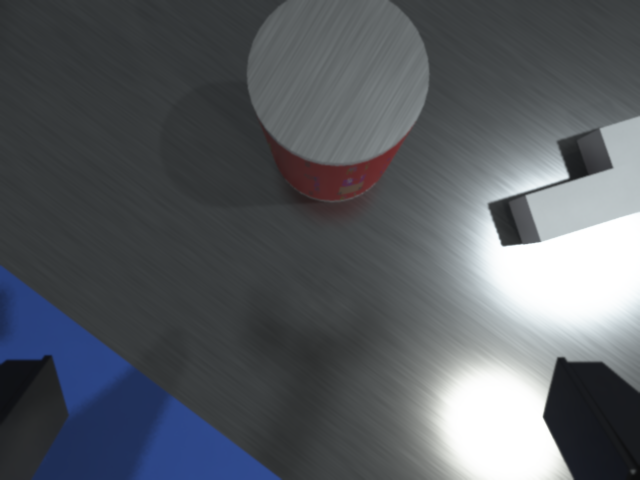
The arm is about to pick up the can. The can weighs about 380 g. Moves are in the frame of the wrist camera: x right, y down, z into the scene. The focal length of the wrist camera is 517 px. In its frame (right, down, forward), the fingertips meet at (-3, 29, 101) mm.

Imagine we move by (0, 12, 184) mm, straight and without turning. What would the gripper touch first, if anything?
Nothing

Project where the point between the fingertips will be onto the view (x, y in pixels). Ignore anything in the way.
(315, 314)

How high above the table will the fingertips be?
27 mm
